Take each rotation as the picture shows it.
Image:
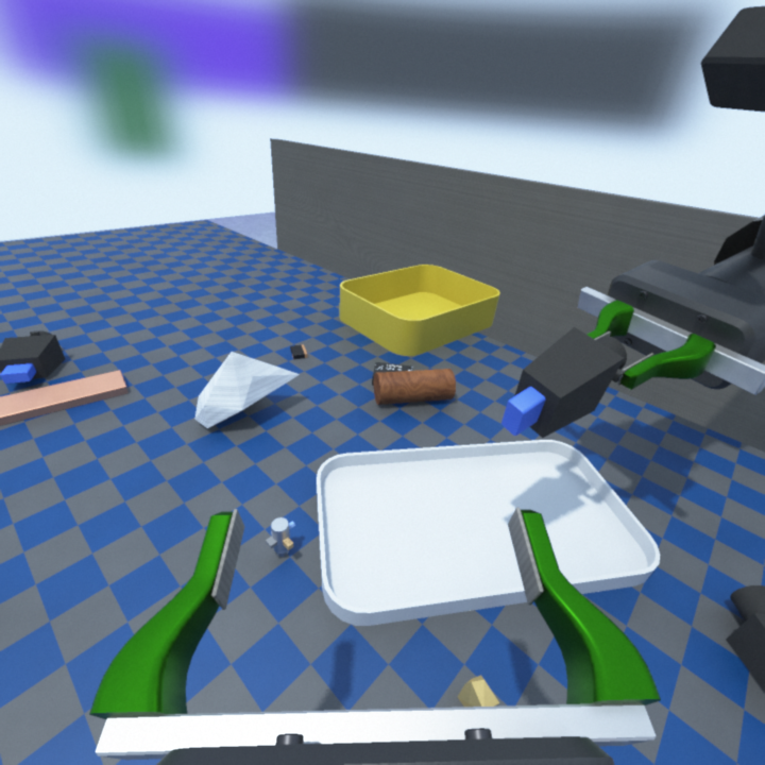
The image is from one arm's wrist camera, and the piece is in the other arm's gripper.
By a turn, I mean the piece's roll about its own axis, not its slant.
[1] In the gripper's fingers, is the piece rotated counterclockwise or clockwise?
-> Clockwise
